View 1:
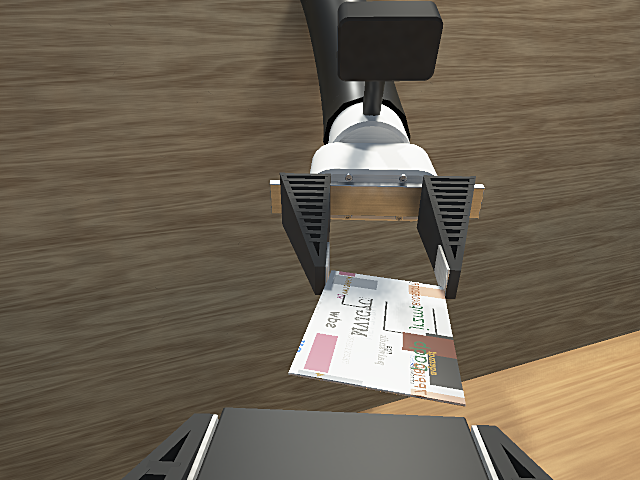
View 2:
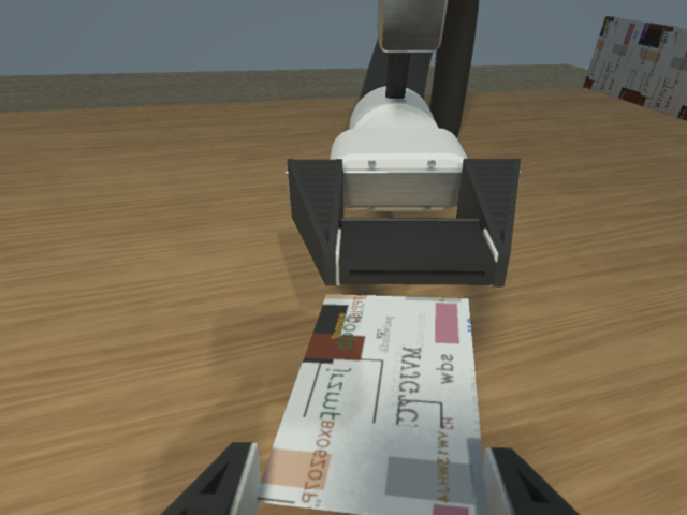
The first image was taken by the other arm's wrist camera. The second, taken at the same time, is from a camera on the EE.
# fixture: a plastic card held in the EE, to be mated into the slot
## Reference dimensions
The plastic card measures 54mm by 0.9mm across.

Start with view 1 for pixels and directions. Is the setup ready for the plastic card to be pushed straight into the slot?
Not yet. Tilt the plastic card's back end 8° left, pivoting on its tip. Turn it 4° clockwise, as seen from its back end. Move the plastic card 9.7 mm left. Then push it straight in.
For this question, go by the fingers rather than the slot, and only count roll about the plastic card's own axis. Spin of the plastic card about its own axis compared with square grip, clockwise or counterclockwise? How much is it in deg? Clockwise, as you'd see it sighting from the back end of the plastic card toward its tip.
4° counterclockwise
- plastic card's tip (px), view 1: (374, 389)
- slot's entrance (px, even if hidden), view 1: (342, 429)
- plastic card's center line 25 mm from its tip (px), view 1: (379, 345)
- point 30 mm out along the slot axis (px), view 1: (342, 365)
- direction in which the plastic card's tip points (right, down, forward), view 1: [-0.18, 0.31, -0.93]
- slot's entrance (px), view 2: (416, 273)
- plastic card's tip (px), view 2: (395, 297)
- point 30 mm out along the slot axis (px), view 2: (424, 319)
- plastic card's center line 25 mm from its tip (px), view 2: (389, 339)
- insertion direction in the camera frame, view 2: [0.04, -0.52, 0.85]
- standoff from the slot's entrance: 17.2 mm
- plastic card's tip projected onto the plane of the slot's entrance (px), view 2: (392, 272)
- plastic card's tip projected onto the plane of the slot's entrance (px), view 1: (378, 430)
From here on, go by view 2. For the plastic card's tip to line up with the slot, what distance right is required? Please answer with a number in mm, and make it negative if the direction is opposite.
9.5
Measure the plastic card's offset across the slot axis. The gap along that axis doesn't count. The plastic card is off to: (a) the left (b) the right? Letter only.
a
